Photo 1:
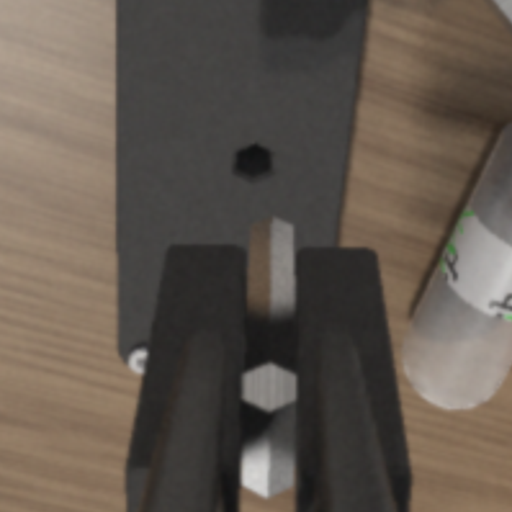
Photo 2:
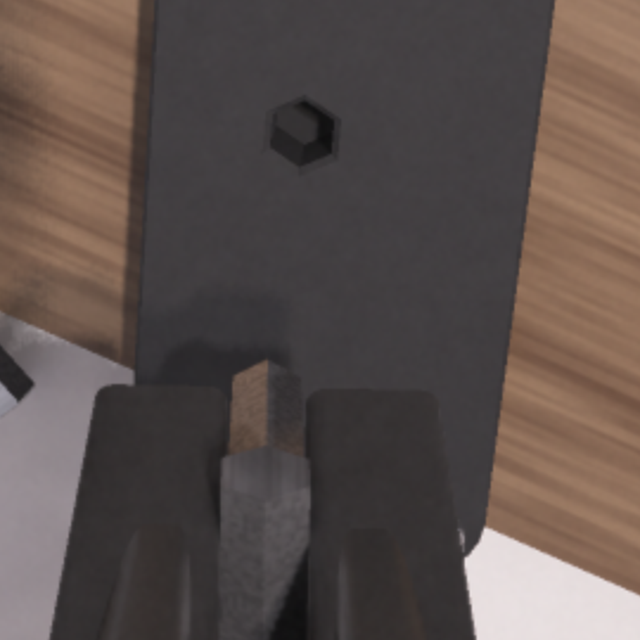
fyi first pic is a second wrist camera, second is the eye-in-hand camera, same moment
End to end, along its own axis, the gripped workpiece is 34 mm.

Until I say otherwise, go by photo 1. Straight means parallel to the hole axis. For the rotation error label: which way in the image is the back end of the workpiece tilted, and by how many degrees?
Left, 5.1°
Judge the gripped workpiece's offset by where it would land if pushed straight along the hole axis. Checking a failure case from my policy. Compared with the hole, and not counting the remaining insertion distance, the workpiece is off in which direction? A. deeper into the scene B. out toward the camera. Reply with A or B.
B
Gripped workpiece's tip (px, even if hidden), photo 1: (271, 233)
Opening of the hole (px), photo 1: (254, 163)
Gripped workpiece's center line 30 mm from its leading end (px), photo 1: (269, 406)
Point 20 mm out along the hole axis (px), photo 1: (262, 237)
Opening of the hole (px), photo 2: (301, 136)
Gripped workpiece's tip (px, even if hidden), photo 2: (266, 392)
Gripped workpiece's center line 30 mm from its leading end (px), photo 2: (263, 608)
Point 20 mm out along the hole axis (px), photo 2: (285, 207)
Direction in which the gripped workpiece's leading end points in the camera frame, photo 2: [0.02, -0.30, 0.95]
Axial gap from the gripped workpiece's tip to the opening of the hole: 33.4 mm
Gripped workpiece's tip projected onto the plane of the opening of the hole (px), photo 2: (297, 241)
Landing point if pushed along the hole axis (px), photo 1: (256, 105)
